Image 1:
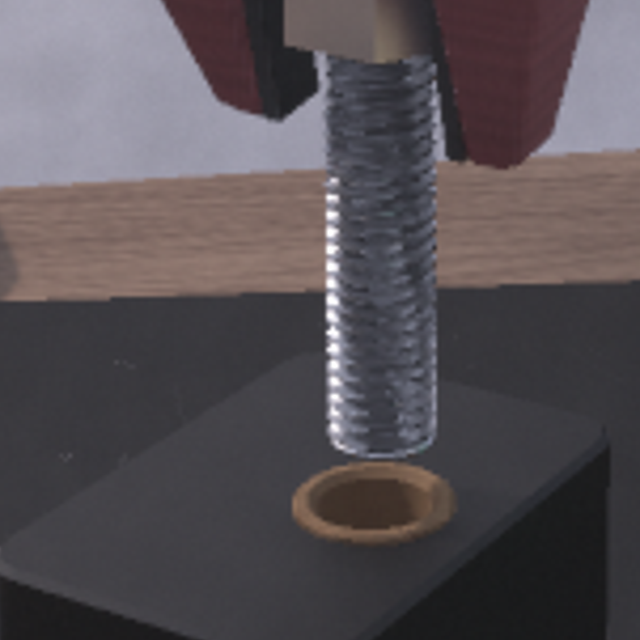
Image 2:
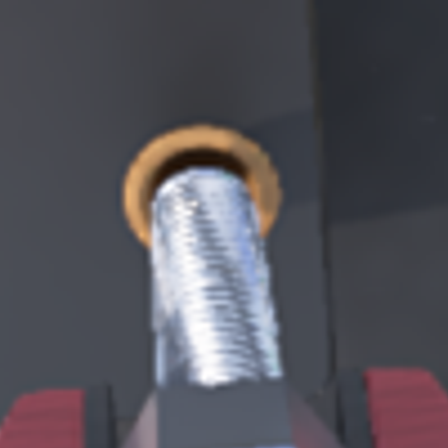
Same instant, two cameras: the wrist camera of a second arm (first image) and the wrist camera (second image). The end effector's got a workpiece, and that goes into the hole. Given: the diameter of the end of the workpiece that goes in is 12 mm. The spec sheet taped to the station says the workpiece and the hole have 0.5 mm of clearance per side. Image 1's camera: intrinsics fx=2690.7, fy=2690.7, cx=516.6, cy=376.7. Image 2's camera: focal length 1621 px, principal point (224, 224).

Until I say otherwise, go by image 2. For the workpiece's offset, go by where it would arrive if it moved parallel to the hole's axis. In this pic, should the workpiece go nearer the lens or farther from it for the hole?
Farther

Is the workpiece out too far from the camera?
No

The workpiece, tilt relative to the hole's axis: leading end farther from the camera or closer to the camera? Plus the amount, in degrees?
0.0 deg

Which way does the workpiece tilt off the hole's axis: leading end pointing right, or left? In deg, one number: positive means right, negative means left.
-1.1

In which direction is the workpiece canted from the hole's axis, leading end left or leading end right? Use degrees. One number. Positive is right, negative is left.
-1.1
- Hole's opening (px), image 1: (374, 497)
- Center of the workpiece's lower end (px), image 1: (382, 438)
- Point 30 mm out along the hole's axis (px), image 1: (367, 245)
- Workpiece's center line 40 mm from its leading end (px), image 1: (380, 93)
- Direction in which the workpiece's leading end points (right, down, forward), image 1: [-0.02, 0.90, 0.44]
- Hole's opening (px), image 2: (202, 199)
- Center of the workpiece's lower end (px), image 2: (204, 213)
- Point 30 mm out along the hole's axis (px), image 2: (209, 340)
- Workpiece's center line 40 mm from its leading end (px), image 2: (223, 423)
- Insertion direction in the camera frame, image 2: [-0.04, -0.48, 0.87]
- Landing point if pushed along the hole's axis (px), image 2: (202, 186)
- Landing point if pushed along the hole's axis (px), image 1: (384, 491)

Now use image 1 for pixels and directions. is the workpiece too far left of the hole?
no

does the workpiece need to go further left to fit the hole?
yes
